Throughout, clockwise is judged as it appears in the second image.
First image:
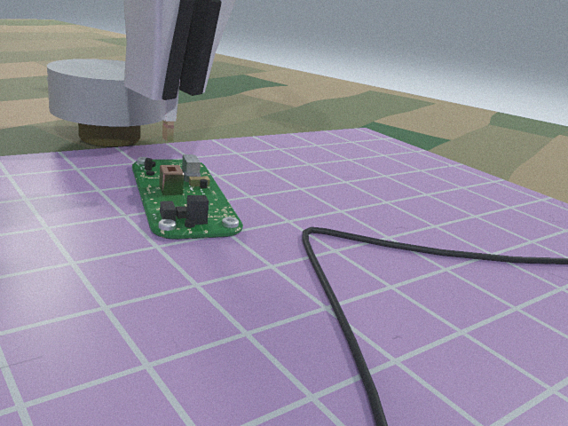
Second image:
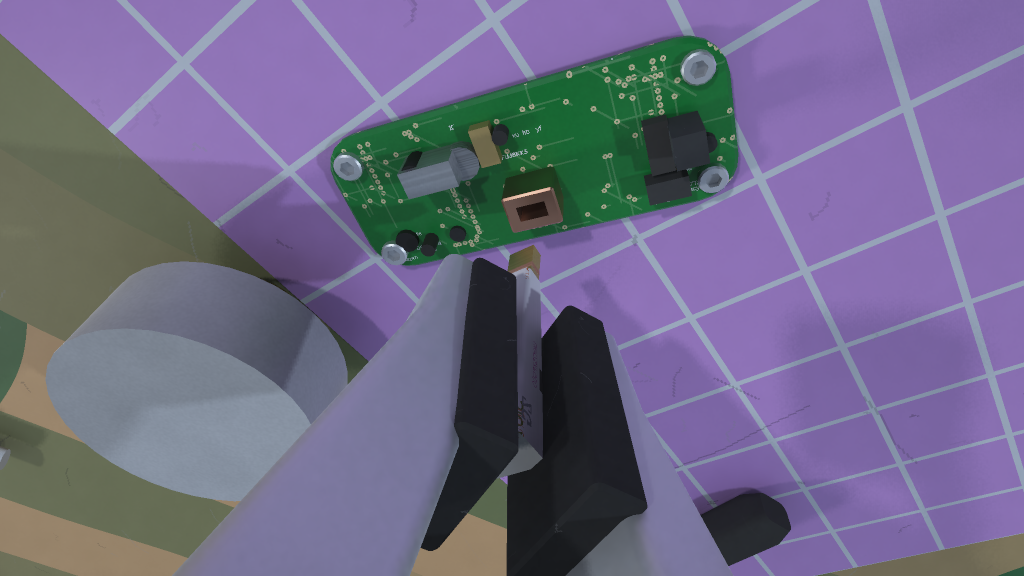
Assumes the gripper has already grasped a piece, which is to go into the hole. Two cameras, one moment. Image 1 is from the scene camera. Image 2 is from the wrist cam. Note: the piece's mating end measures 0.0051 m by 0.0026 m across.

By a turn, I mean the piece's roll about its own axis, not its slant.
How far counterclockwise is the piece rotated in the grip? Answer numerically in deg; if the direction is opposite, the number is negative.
-28
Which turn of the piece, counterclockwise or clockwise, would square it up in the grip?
counterclockwise
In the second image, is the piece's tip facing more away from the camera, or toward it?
away
